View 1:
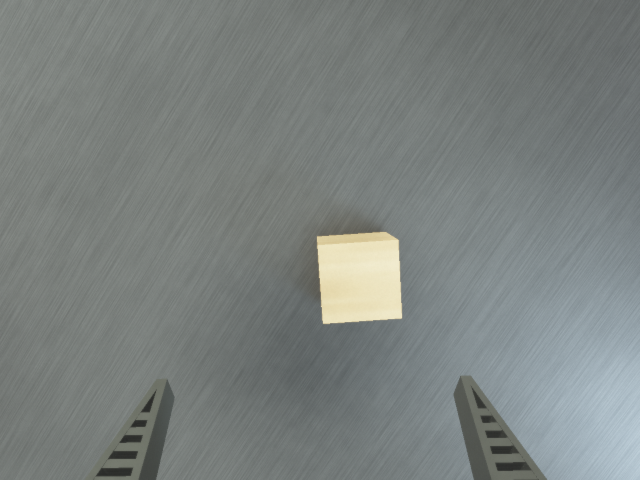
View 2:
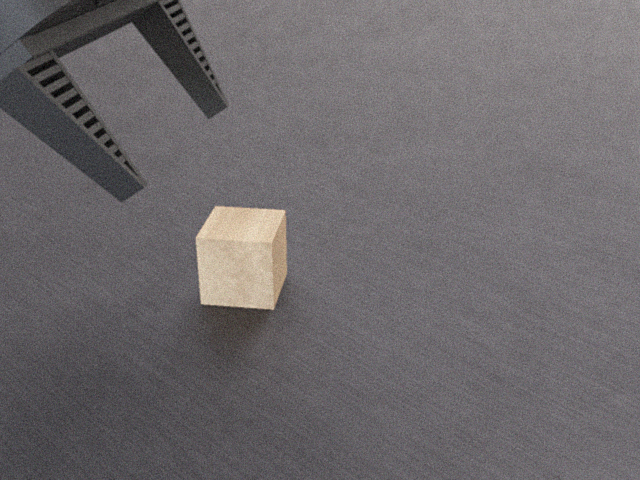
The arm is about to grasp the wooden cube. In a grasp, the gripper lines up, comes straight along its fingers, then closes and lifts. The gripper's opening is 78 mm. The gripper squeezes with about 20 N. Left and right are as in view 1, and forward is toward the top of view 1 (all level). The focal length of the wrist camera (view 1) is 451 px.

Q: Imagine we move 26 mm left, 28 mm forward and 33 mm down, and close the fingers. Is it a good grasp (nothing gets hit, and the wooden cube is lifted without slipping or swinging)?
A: No.

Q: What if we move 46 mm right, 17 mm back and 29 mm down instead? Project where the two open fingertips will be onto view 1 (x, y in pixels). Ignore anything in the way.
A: [334, 397] and [560, 394]

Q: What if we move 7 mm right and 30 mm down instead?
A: [220, 349] and [450, 347]

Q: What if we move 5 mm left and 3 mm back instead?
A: [153, 398] and [439, 394]

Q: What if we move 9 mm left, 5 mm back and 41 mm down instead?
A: [183, 350] and [397, 348]

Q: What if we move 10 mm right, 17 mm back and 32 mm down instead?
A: [230, 394] and [454, 391]

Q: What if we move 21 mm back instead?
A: [174, 461] and [454, 457]
